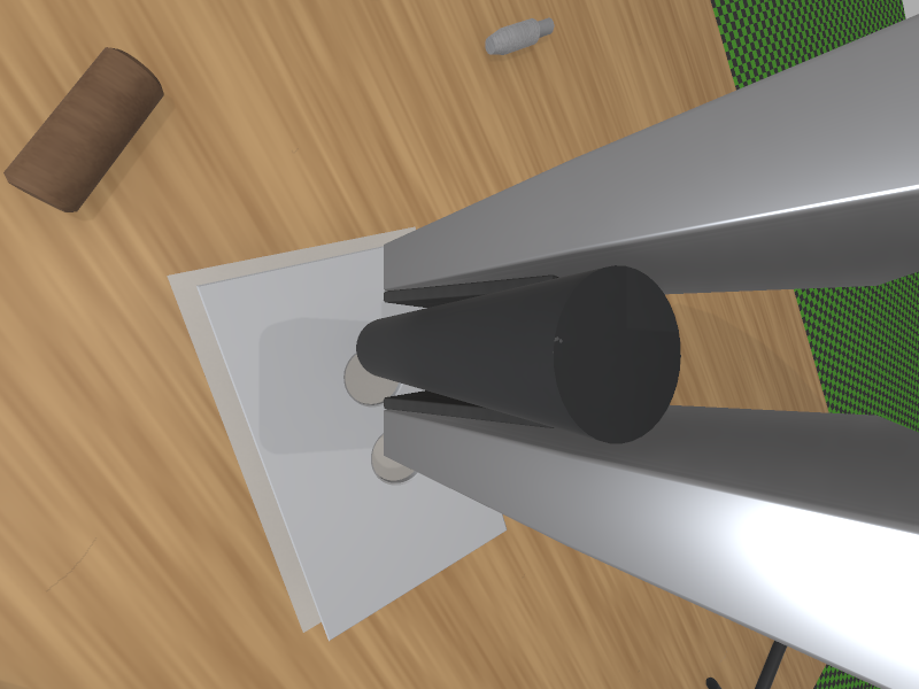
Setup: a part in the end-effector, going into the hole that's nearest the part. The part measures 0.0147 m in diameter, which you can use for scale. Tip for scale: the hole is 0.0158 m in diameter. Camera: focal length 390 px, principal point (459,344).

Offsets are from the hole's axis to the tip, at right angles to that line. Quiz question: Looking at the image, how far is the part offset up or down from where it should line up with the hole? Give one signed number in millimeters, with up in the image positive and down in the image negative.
+7.9 mm
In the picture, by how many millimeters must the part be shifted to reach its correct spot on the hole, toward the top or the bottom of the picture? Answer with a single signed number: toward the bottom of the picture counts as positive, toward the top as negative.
+7.9 mm
